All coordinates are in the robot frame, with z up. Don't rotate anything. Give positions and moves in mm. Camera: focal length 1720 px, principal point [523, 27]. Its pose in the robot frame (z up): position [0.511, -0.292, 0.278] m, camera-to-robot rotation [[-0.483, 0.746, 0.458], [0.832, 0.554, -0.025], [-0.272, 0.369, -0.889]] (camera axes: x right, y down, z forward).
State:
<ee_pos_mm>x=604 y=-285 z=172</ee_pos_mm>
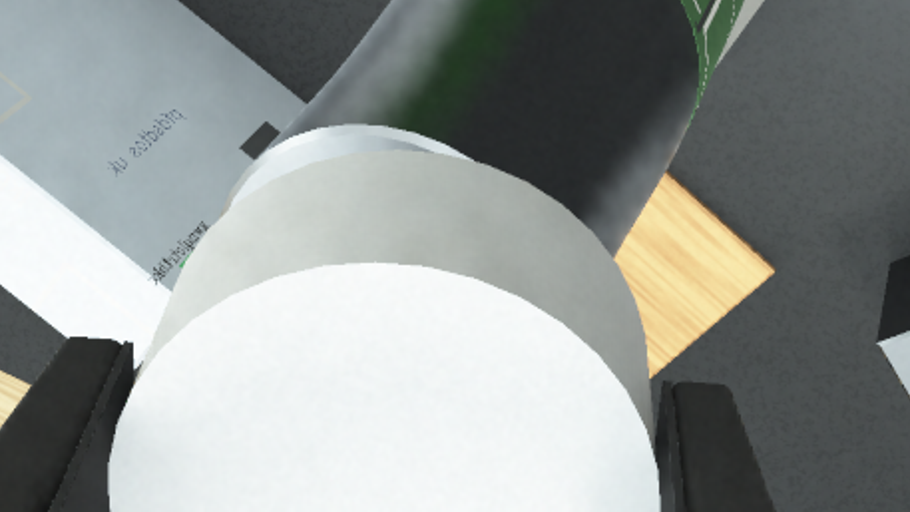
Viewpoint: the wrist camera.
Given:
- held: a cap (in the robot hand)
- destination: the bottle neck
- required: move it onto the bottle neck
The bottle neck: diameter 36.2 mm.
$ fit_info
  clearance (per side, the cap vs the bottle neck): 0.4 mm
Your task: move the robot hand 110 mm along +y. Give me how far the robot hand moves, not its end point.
x=0 y=110 z=0
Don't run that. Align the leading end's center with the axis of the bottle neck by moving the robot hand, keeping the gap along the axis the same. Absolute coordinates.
x=612 y=-290 z=172
